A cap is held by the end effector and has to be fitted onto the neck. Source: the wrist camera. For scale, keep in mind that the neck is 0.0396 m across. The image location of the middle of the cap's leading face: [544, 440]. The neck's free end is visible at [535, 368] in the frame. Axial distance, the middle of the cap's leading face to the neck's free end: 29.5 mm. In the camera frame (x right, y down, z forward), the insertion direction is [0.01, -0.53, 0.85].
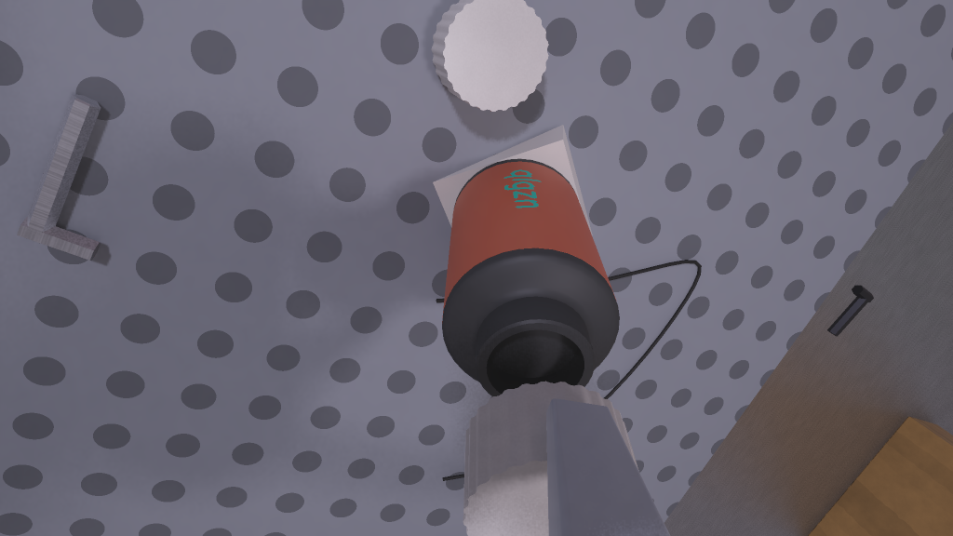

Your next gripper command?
It's lined up and straight, so slide it straight on.
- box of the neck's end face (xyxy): [478, 323, 592, 408]
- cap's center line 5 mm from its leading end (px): [546, 454]
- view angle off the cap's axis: 50 deg
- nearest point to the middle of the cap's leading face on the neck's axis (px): [544, 439]
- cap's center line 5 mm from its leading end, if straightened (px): [546, 454]
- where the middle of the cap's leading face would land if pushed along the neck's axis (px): [535, 368]
